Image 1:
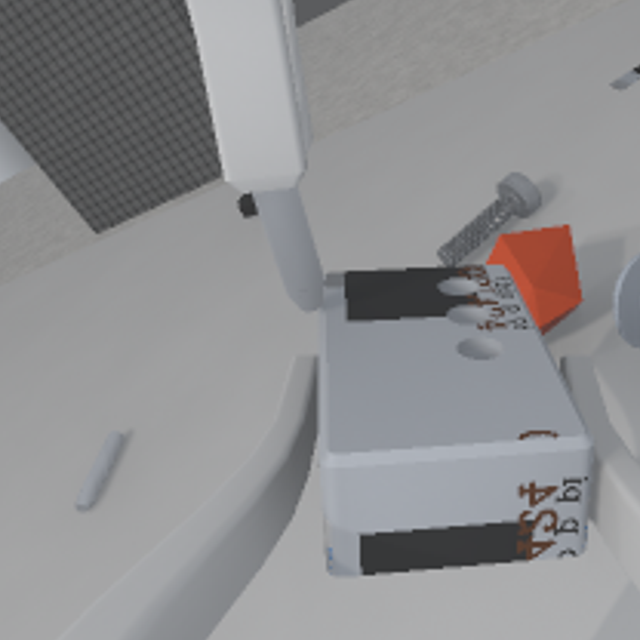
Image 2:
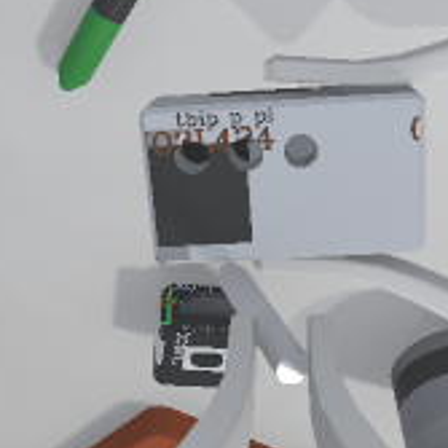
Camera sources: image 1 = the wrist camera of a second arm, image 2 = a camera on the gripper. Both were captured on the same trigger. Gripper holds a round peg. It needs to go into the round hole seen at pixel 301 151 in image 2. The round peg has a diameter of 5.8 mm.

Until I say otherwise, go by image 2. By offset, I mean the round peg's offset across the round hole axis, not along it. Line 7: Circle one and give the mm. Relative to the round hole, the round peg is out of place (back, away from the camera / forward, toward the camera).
Back, away from the camera, 24.4 mm

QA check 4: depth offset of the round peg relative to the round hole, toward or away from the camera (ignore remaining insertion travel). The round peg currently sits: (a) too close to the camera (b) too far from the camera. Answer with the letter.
b

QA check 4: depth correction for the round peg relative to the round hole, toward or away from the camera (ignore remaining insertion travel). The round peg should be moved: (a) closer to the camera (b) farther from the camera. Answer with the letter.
a

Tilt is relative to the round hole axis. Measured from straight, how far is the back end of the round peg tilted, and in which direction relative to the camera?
6.1°, away from the camera

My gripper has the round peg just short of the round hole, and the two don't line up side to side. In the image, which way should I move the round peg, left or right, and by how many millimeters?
Right, 11.6 mm

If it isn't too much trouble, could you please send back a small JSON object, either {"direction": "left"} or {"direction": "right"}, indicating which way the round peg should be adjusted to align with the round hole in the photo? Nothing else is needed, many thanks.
{"direction": "right"}

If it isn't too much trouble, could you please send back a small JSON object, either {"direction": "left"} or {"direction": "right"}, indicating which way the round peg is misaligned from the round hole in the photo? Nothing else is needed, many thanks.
{"direction": "left"}

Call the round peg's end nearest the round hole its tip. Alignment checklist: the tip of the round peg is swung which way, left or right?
left

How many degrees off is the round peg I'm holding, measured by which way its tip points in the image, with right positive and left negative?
-22.3°
